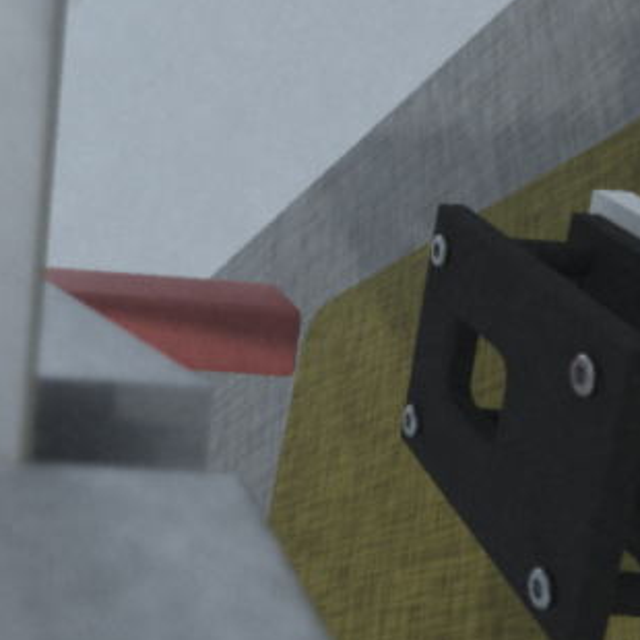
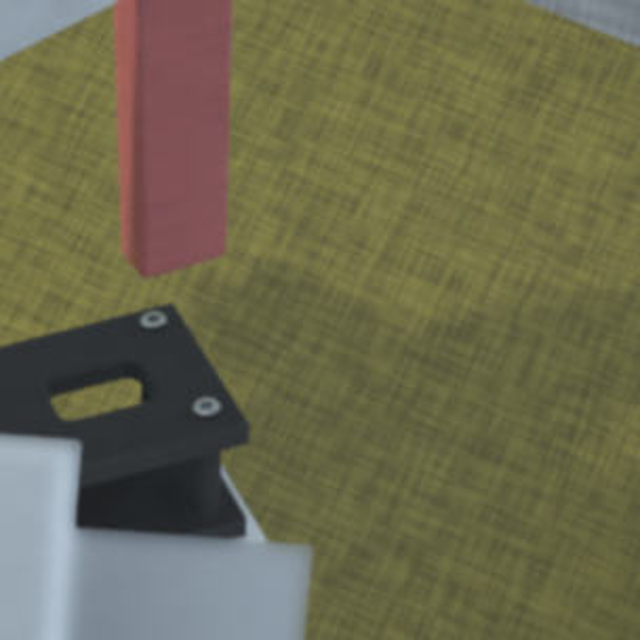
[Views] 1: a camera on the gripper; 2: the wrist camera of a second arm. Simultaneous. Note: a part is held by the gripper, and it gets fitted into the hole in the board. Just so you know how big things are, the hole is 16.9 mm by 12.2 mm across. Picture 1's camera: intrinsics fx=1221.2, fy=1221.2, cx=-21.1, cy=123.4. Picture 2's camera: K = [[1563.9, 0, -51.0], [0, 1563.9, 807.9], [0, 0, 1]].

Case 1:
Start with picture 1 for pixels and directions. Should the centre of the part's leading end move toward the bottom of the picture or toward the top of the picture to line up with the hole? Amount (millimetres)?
5.5 mm down

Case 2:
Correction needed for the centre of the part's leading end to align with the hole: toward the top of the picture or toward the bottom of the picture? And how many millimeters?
5.5 mm down

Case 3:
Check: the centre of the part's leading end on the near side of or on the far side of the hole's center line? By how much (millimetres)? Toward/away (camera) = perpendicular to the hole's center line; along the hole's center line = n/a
12.2 mm to the far side

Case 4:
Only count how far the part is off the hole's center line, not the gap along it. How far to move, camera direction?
12.2 mm toward the camera.

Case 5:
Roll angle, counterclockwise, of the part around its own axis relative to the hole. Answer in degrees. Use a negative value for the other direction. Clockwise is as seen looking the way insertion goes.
5

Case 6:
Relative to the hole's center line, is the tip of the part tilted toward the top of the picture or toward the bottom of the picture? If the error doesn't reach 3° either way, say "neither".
neither
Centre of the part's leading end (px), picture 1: (284, 329)
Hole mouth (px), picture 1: (471, 380)
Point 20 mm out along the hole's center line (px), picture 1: (324, 371)
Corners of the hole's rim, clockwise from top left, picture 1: (453, 314), (506, 365), (490, 452), (439, 394)
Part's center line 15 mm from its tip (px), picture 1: (181, 321)
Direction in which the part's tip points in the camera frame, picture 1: [1.00, 0.08, 0.03]
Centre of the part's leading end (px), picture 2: (173, 252)
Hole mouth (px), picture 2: (99, 387)
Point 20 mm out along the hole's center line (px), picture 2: (93, 283)
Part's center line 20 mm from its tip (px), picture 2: (173, 133)
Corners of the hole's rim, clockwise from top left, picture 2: (41, 379), (134, 355), (158, 395), (62, 420)
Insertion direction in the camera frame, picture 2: [0.12, 0.63, 0.77]
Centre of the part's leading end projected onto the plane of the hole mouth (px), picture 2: (174, 369)
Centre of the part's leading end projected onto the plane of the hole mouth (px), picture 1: (433, 338)
